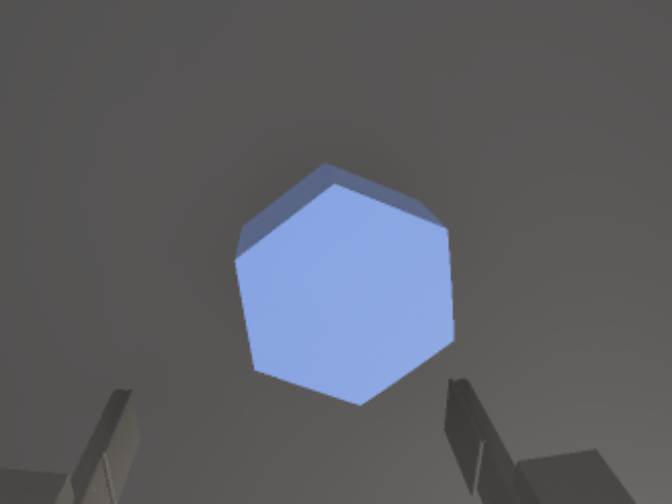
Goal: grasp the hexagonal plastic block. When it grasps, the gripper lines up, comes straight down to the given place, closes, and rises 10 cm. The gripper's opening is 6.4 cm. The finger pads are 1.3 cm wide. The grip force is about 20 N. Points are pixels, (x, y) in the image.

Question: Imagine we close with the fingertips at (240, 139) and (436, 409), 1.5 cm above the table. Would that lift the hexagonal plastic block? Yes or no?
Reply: Yes
